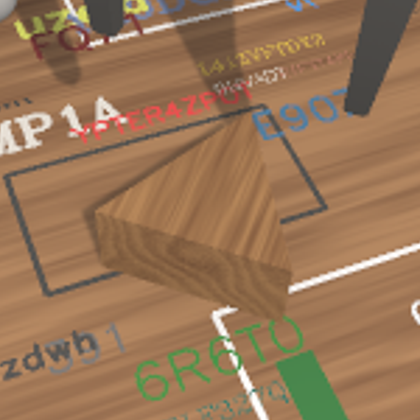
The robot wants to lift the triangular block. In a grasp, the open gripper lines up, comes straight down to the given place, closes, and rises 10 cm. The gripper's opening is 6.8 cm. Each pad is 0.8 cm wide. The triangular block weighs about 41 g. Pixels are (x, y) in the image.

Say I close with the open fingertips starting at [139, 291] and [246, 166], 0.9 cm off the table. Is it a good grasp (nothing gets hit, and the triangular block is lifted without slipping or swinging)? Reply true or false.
false
